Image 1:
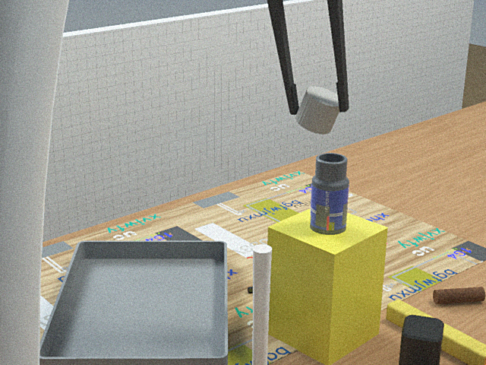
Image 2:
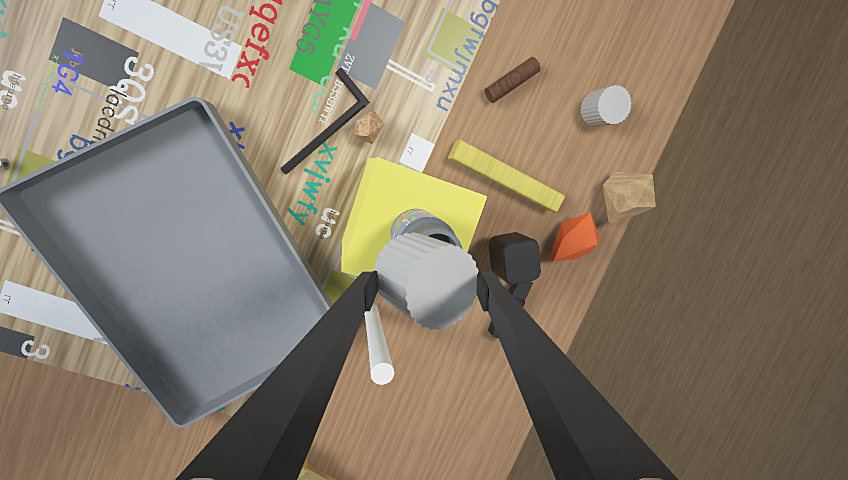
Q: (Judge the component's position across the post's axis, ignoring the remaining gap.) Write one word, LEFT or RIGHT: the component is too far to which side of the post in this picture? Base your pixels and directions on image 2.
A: LEFT
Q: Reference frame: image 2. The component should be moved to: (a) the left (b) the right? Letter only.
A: b
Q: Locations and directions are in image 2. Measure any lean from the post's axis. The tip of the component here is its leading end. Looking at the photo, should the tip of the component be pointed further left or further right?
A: It should be pointed further right.
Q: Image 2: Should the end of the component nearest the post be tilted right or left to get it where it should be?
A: right
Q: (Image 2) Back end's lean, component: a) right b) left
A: a
